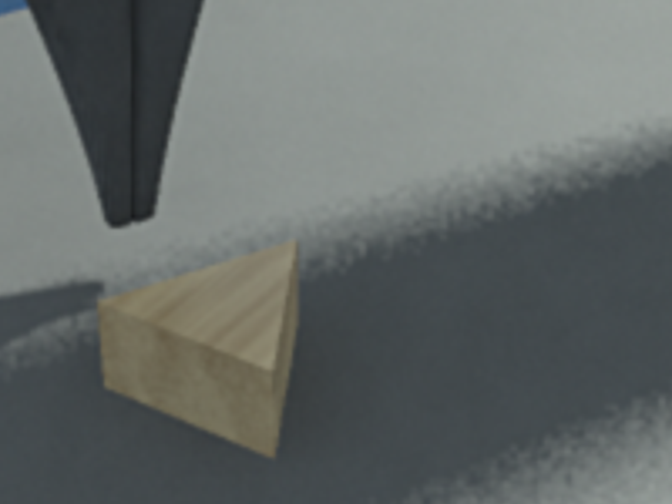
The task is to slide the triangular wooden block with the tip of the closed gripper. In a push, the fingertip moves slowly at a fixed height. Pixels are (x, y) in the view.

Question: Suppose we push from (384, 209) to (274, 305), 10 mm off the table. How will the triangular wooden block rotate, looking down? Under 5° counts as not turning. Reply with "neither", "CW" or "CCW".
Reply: neither
